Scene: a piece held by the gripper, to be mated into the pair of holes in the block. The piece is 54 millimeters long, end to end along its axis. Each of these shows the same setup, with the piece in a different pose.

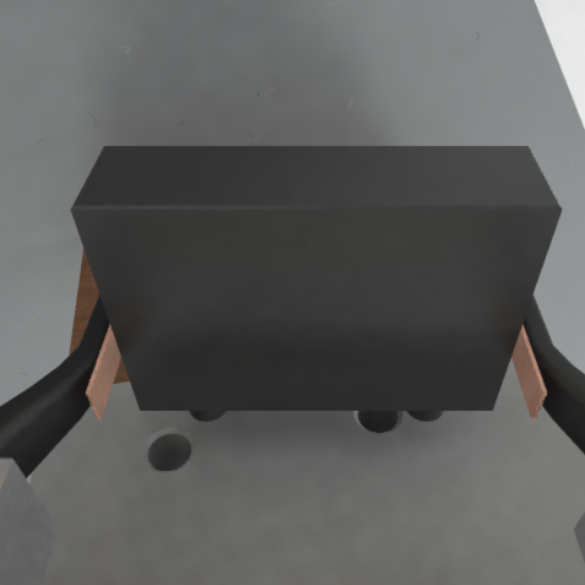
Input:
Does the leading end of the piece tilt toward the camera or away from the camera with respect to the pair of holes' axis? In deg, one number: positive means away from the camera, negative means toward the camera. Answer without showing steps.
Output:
0
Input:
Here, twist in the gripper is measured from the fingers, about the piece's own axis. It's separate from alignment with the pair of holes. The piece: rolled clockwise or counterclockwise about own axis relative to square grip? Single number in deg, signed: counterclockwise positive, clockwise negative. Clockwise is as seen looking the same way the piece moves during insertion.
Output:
0

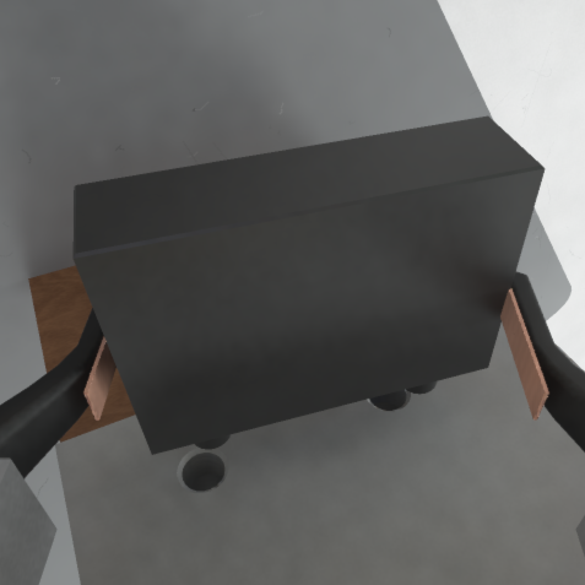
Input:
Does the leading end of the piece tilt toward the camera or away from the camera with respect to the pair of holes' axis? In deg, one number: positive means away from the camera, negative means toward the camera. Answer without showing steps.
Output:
0
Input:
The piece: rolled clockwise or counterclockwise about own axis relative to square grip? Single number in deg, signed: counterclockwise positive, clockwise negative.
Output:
+16

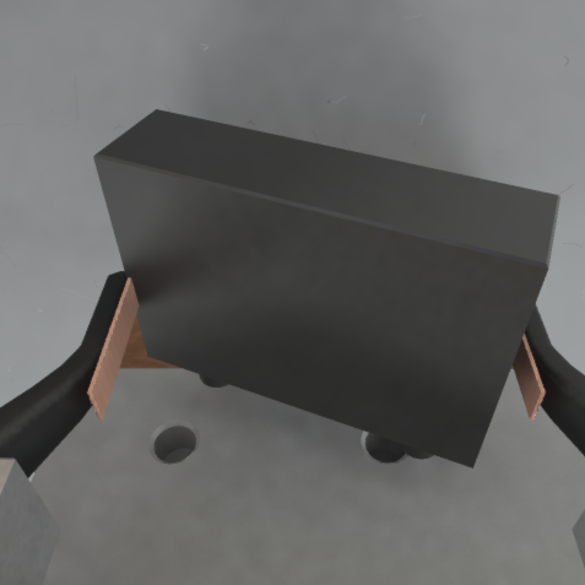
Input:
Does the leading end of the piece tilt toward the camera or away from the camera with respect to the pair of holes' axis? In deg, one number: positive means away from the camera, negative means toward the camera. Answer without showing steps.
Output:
0
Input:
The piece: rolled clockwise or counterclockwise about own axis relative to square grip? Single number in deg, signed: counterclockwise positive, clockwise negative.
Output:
-22

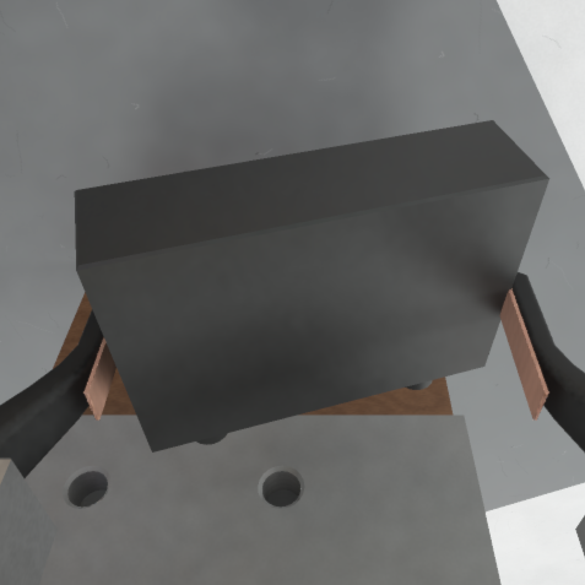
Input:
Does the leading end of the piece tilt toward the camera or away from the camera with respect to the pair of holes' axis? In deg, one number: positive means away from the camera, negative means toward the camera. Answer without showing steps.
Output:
+3
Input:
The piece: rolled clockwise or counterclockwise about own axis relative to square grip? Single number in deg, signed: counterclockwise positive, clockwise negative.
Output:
+17

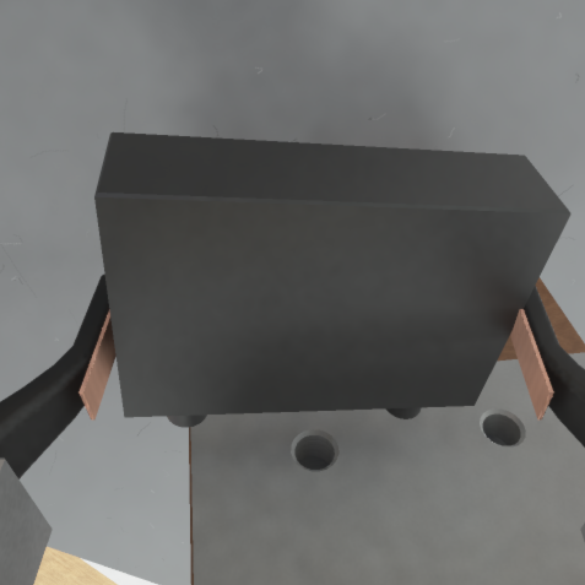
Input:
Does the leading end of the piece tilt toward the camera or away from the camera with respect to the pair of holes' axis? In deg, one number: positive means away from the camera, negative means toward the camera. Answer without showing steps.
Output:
-2
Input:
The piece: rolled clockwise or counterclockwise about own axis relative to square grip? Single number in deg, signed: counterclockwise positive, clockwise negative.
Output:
+8

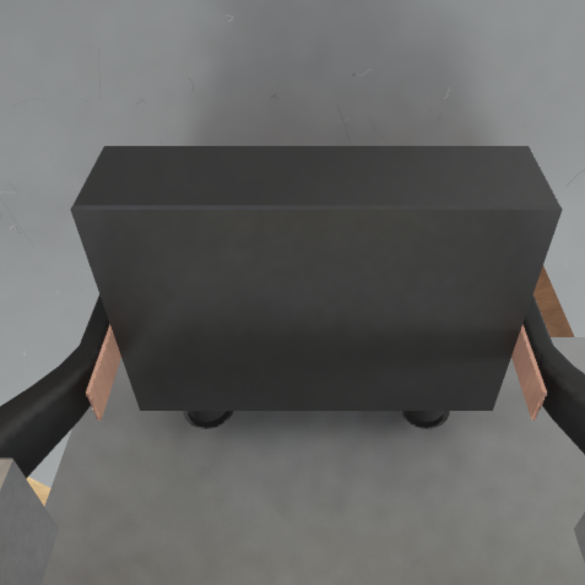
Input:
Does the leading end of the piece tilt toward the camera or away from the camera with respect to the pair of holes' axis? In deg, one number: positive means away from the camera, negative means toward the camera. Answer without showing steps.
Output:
0
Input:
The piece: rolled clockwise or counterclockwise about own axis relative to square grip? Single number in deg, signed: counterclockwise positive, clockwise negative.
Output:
0

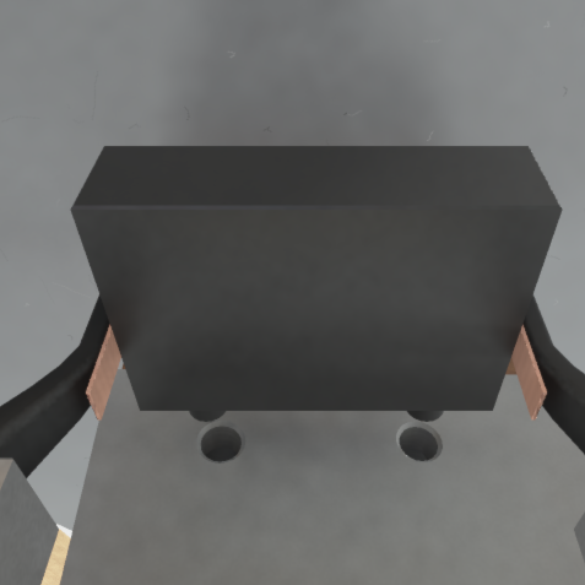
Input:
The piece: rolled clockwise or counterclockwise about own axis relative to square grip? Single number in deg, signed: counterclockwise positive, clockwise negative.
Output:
0

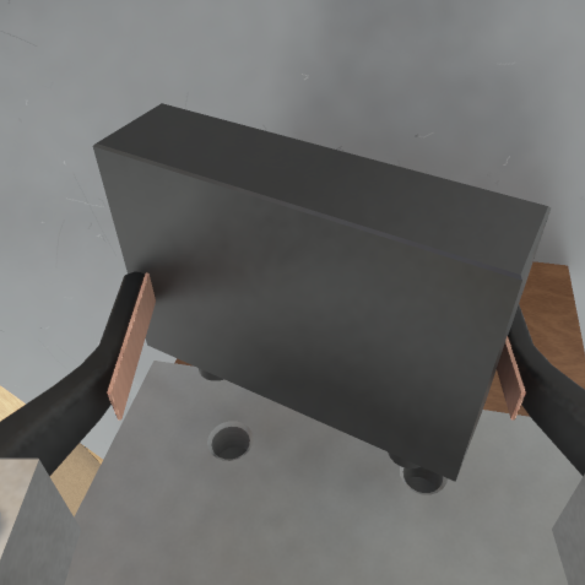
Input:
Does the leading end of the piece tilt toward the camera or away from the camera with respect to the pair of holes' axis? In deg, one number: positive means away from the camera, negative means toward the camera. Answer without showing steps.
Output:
0
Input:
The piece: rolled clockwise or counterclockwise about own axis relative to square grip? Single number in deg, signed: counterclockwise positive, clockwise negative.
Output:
-28
